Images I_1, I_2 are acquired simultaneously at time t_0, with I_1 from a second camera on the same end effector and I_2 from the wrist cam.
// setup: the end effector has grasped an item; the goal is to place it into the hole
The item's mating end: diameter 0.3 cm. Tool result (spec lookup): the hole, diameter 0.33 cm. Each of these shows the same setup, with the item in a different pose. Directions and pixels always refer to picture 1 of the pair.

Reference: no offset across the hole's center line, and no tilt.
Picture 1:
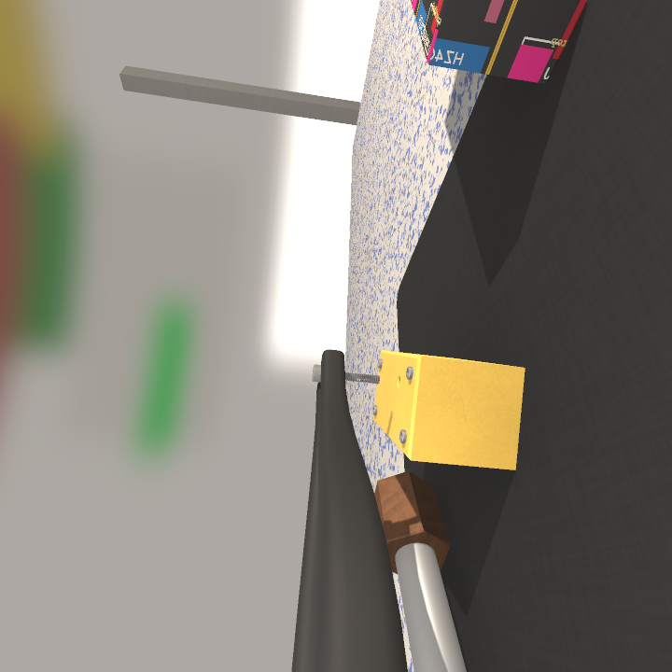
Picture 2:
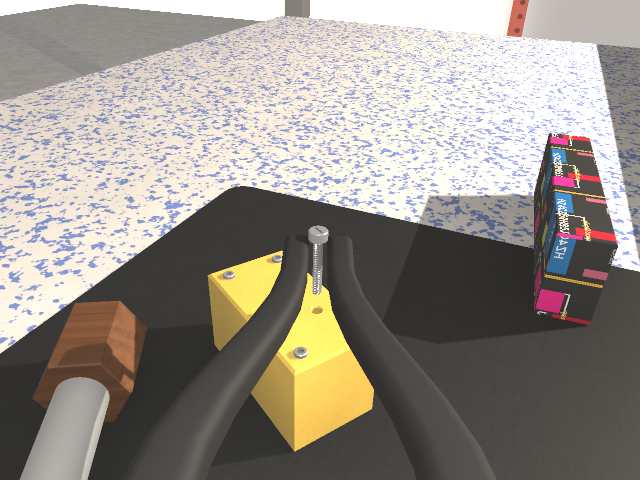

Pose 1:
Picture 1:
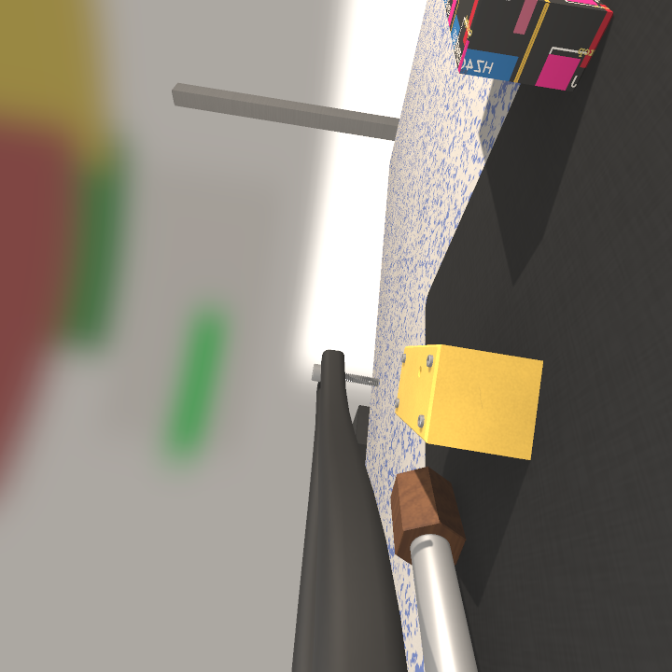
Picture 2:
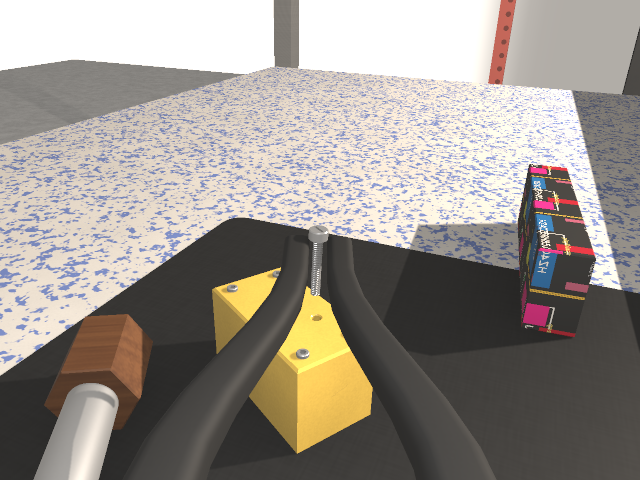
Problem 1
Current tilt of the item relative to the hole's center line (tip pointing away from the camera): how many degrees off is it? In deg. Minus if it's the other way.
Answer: +3
